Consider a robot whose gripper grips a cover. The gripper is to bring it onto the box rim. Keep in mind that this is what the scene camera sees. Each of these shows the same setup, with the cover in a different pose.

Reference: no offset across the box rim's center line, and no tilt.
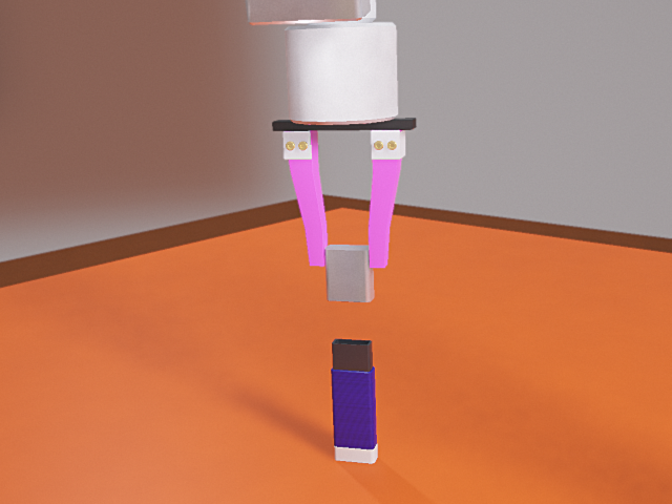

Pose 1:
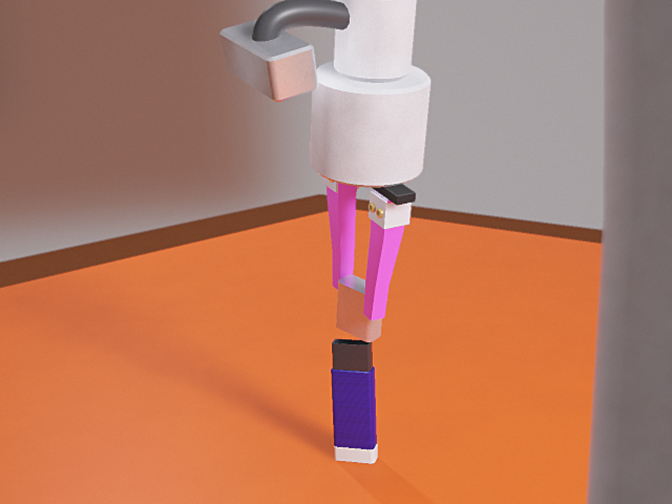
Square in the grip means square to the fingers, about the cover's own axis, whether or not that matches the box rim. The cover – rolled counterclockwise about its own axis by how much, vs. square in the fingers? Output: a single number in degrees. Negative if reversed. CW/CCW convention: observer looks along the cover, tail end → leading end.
21

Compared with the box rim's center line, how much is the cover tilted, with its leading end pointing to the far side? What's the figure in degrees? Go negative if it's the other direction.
14

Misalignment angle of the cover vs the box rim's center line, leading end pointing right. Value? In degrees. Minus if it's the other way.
-5

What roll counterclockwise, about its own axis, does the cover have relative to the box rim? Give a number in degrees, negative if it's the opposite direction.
-25

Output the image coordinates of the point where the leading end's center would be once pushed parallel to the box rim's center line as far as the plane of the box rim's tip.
(358, 341)

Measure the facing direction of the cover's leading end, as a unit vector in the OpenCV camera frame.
[-0.04, 0.89, 0.46]

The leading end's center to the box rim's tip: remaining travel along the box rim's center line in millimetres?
6.9 mm
